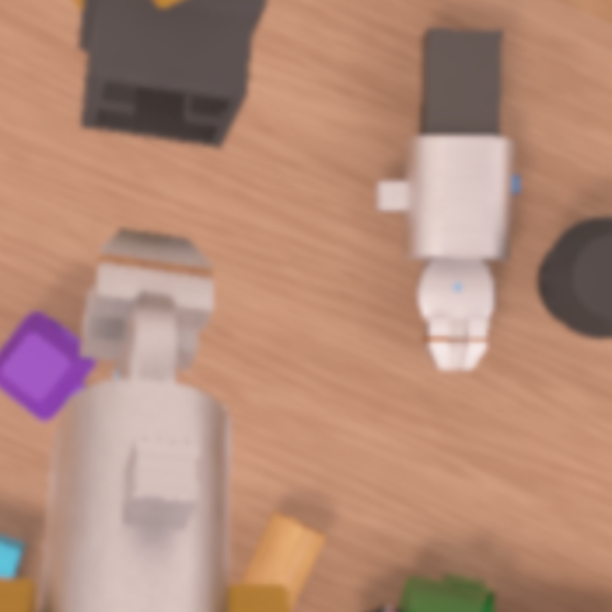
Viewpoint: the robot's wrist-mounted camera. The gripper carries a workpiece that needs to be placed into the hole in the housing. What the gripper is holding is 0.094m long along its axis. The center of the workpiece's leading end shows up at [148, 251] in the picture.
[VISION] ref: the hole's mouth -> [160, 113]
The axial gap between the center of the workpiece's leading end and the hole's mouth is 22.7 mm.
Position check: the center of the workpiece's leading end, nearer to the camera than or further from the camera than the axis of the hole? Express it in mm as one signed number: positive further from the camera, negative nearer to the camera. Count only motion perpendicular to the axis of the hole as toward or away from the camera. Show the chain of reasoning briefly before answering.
Tip at [148, 251], hole at [160, 113]
Gap along the axis ≈ 22.7 mm
Pushed straight in, it lands at [163, 101]
Its miss has a component of 11.9 px nearer to the camera
Scale that way ≈ 2.58 px/mm
Offset = 11.9 / 2.58 = 4.6 mm
Answer: -4.6
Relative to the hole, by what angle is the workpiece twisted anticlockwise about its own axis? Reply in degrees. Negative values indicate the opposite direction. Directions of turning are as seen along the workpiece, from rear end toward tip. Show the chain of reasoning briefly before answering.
Across its tip, its midline runs from [116, 247] to [180, 256]
Matched to the hole, that would run from [116, 247] to [181, 256]
So it's rolled about 2° clockwise
Answer: -2
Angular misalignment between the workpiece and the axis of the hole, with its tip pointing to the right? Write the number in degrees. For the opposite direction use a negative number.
-2
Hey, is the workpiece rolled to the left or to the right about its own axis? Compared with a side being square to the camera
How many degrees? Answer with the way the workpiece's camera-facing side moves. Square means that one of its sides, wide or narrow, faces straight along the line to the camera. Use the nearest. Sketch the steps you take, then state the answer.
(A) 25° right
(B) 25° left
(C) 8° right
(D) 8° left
Across its tip, its midline runs from [116, 247] to [180, 256]
Square to the camera, that would run from [116, 249] to [181, 253]
So it's rolled about 8° to the right
Answer: C
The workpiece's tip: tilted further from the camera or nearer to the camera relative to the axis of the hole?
further
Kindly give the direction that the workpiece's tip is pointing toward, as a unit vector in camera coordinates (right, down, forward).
[0.00, -0.87, 0.49]
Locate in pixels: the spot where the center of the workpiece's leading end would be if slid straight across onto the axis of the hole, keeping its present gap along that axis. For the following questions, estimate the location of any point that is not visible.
[146, 260]
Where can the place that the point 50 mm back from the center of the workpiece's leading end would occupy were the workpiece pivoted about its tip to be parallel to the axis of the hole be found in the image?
[116, 600]
